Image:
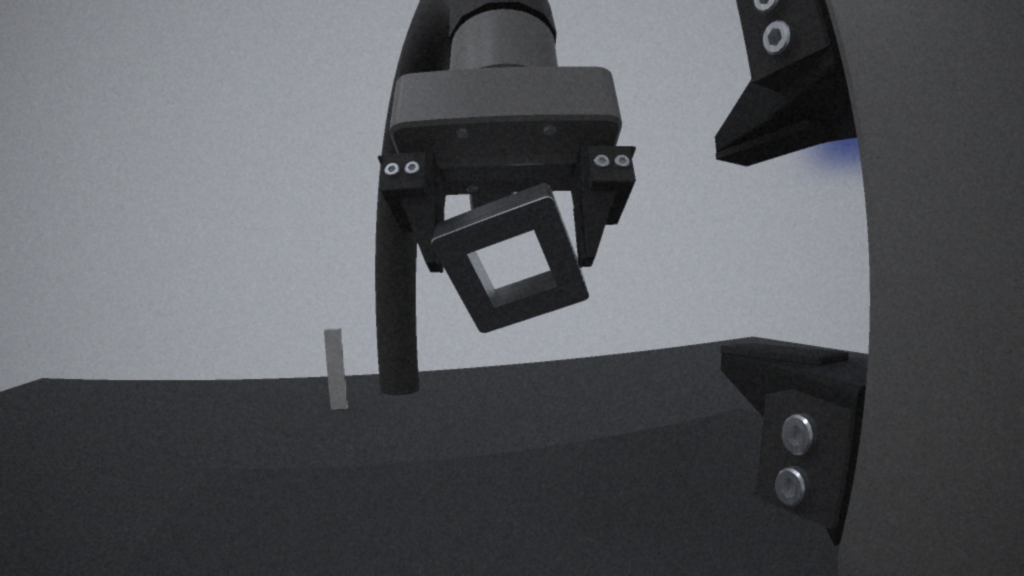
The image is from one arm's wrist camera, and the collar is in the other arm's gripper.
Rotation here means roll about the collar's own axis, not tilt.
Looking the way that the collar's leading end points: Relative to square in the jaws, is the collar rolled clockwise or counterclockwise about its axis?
Clockwise
